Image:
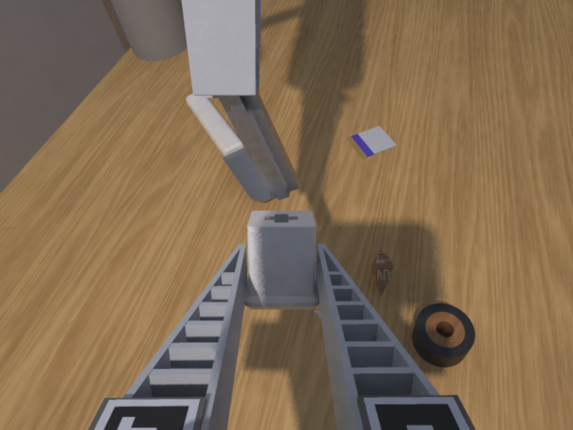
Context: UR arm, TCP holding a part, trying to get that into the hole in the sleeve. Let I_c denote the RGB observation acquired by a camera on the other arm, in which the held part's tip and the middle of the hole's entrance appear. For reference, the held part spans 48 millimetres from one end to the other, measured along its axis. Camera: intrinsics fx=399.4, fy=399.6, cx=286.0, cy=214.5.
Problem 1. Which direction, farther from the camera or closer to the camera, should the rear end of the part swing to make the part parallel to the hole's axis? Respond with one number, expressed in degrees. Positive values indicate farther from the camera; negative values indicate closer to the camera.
22

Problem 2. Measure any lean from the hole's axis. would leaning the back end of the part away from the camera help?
yes

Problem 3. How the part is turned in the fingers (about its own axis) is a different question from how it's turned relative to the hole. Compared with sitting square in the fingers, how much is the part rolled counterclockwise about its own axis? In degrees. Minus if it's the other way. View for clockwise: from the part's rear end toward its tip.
-16

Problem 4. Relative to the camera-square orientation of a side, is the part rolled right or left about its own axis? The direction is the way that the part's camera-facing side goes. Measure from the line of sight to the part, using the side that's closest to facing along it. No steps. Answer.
Left

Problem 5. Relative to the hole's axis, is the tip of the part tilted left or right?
Right

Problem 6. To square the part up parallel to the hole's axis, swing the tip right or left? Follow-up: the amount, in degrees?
23° left

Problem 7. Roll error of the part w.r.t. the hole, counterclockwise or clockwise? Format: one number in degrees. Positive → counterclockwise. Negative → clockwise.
-12

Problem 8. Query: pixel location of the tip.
[285, 190]

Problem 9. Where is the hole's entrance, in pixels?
[281, 218]

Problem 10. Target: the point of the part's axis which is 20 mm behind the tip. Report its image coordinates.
[258, 135]

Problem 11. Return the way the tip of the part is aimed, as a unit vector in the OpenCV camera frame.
[0.39, 0.75, 0.54]

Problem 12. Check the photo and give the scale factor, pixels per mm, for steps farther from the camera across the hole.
0.8

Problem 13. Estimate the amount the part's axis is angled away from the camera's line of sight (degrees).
61

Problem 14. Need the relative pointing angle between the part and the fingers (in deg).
31

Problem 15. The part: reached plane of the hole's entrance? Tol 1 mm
No

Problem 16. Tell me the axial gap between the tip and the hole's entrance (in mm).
9

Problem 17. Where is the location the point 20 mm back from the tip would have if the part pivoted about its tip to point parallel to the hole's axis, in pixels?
[285, 124]

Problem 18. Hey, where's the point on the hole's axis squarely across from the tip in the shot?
[281, 191]

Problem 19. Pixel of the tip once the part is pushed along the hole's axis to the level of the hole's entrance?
[285, 216]

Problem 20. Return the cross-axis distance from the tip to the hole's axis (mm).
2
